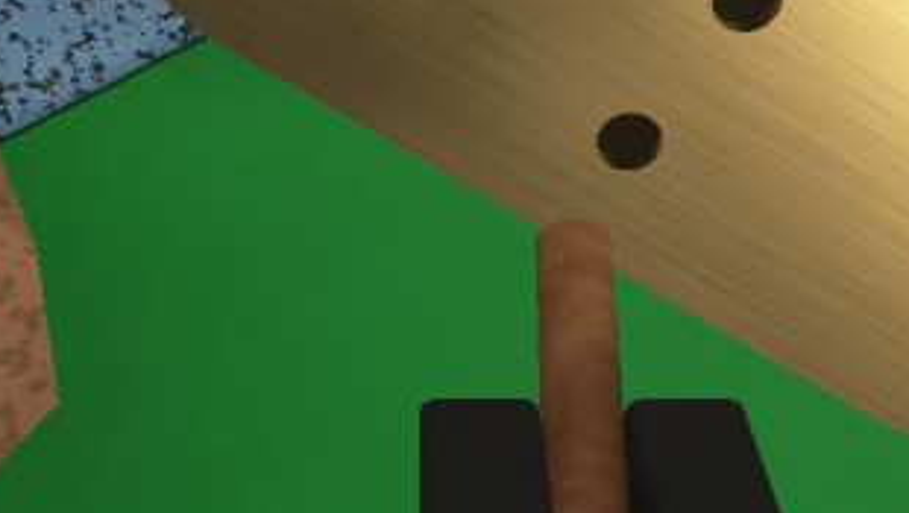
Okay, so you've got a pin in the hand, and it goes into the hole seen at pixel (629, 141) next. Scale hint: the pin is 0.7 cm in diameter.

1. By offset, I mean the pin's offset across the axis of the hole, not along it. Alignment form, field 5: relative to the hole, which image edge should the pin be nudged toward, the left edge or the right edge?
Right edge

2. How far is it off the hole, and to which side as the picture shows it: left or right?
6.9 mm to the left

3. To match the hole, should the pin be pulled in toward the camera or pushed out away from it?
Pushed out

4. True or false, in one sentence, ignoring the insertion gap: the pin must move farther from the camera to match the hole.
True, it must move farther from the camera.

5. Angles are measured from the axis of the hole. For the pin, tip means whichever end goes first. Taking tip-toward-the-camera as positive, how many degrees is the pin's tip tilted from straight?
20 degrees

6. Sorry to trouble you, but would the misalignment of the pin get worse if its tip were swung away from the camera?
No

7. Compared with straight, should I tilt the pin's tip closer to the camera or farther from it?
Farther from the camera.

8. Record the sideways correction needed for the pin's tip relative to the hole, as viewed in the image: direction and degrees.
Left, 4°

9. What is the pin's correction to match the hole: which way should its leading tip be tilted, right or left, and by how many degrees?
Left, 4 degrees
